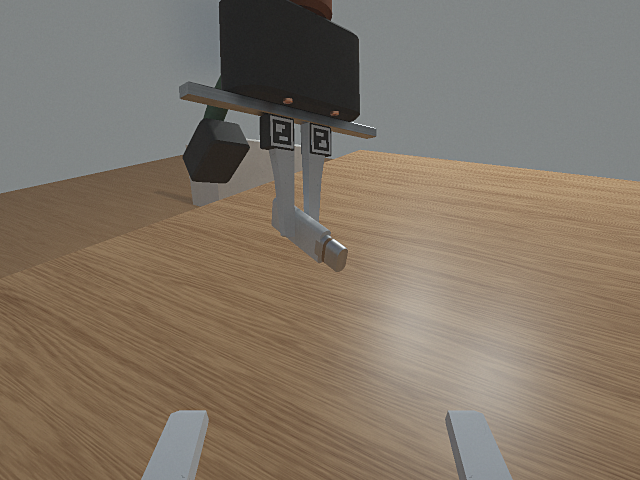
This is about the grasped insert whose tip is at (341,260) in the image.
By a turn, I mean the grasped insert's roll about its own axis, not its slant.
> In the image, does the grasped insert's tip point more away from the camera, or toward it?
toward
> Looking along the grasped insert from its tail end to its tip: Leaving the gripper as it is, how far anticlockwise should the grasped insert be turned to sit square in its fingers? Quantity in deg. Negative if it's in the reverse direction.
17
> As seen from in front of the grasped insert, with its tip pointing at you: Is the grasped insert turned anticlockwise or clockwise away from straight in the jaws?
anticlockwise
